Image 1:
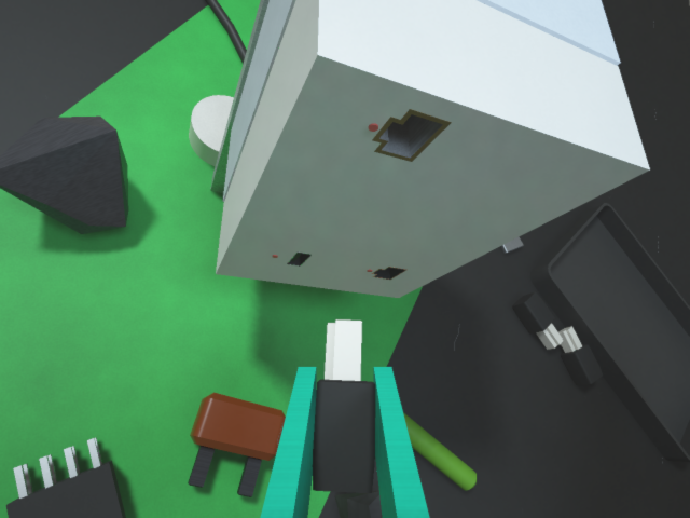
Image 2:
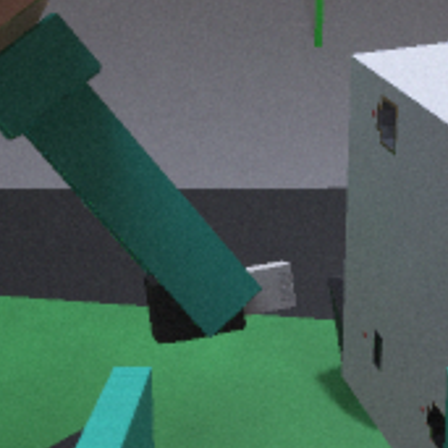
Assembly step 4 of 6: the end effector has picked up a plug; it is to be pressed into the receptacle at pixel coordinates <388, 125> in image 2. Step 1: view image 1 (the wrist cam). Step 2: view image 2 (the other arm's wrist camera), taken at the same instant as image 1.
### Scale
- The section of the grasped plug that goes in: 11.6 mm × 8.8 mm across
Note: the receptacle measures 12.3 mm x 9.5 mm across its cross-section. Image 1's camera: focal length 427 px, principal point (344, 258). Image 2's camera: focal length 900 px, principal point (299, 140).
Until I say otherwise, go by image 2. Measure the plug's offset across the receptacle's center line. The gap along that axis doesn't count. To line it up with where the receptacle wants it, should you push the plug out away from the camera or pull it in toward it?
Pull in
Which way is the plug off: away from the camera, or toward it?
away
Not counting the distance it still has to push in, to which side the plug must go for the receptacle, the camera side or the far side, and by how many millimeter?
To the camera side, 17 mm.
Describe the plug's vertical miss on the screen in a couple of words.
Too far down
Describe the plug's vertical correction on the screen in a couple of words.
Move it up
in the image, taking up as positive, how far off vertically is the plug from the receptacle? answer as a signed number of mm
-37 mm
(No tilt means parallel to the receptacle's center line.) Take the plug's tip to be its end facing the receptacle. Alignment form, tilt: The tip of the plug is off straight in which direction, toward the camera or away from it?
The tip is off straight by 2° toward the camera.
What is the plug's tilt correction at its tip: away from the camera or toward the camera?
The tip needs 2° away from the camera.
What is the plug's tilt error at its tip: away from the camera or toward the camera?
The tip is off by 2° toward the camera.
